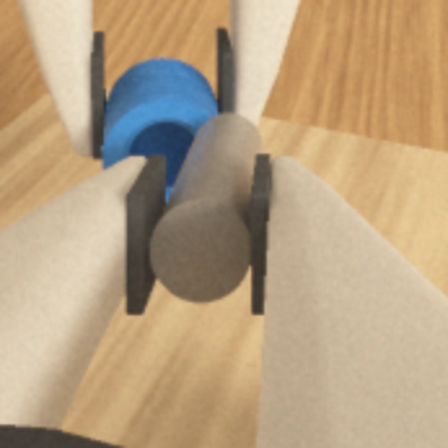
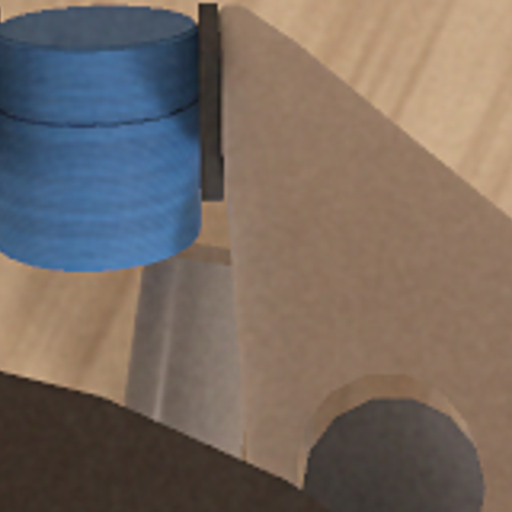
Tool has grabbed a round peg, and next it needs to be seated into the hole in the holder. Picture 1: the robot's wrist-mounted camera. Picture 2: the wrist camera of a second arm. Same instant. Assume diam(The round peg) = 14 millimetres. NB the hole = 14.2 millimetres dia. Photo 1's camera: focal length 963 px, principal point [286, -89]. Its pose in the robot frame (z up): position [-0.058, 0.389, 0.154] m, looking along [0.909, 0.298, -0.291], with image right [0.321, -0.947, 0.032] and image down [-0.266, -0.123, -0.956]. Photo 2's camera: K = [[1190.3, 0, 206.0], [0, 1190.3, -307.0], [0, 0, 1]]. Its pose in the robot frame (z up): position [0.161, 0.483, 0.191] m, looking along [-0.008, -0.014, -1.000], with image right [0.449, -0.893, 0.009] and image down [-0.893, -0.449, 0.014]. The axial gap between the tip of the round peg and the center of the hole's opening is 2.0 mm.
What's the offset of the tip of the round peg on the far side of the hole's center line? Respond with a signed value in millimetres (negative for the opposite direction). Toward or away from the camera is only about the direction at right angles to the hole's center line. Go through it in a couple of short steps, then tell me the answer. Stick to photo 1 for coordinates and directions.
Photo 1: tip at [228, 148], hole at [164, 158]
Photo 2: tip at [204, 253], hole at [97, 228]
Let g be the gap along the axis, d the offset away from photo 1's camera, and s the offset to the right in photo 1
s ≈ 12.9 mm
In photo 1 it looks -0.7 mm out along the axis: 0.45 g + 0.89 d - 0.06 s = -0.7
In photo 2 it looks 3.1 mm out along the axis: 0.94 g - 0.34 d + 0.07 s = 3.1
Solving: g = 2.0 mm, d = -0.9 mm
Final answer: -0.9

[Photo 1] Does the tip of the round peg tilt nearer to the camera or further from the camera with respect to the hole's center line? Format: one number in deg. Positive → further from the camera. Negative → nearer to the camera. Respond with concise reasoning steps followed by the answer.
Tip at [228, 148]
50 mm back along its center line: [208, 224]
If it were straight, that would be at [259, 297]
The difference has a component of 74.1 px nearer to the camera
At about 6.01 px/mm, that's 74.1 / 6.01 = 12.3 mm
Its tail end leans asin(12.3 / 50) = 14° that way, so its tip points further from the camera
Final answer: 14

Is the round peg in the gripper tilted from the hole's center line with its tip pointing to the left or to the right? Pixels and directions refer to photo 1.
Right
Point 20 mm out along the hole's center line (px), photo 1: [167, 209]
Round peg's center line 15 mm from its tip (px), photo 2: [185, 396]
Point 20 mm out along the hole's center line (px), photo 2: [98, 403]
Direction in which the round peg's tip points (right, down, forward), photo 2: [0.14, -0.94, 0.30]
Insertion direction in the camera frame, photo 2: [-0.01, -1.00, 0.07]
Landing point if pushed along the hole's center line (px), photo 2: [203, 235]
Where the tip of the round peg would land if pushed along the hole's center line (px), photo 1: [227, 143]

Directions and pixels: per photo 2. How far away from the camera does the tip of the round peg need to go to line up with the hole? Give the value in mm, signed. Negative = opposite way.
3.0
